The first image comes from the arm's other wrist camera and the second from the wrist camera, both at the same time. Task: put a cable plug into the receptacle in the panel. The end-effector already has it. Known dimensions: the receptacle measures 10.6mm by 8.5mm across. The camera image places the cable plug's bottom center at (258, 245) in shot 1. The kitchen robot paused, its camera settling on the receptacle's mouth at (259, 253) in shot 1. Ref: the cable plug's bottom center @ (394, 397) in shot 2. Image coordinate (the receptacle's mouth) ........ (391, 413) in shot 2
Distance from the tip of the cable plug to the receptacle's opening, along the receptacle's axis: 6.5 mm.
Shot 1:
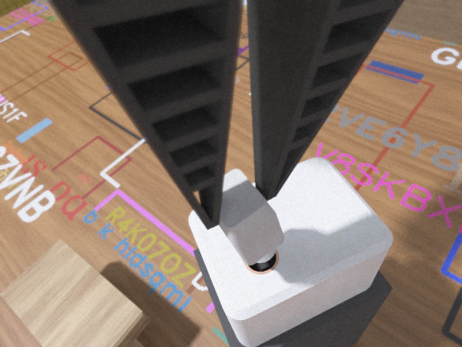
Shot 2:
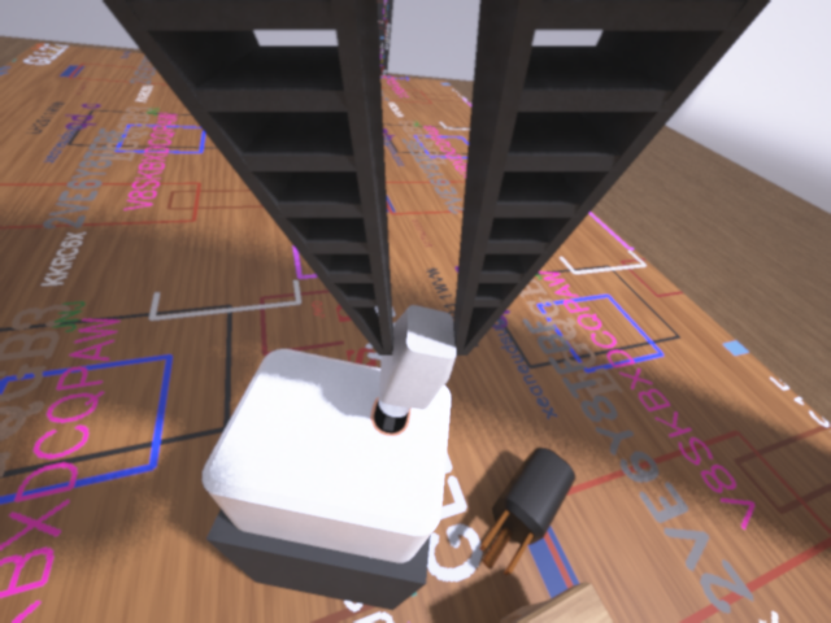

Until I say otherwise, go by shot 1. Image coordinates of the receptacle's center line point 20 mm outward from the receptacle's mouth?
(253, 215)
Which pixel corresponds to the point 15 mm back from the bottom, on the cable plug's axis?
(245, 219)
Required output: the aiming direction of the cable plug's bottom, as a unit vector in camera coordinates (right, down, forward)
[0.27, 0.55, 0.79]
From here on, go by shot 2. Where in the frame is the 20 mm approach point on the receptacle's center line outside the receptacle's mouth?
(401, 367)
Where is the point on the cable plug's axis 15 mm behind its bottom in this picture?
(414, 361)
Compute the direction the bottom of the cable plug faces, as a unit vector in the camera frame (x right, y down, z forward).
[-0.31, 0.66, 0.69]
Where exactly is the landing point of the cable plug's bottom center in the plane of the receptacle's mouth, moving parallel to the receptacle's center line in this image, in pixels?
(391, 410)
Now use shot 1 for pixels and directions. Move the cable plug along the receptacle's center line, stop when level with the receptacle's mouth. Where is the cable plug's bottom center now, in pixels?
(260, 256)
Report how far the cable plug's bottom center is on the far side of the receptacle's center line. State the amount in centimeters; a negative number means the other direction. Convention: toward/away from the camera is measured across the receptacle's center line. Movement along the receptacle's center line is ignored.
-0.1
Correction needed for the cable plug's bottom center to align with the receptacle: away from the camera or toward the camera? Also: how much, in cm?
Away, 0.1 cm
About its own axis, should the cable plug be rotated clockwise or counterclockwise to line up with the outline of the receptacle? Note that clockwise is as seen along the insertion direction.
Clockwise
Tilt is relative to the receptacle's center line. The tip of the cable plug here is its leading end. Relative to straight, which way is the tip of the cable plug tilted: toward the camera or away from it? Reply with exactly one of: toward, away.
away
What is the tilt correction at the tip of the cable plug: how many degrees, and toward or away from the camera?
3.9° toward the camera
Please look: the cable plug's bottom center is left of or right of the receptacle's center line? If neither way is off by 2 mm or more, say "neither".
neither
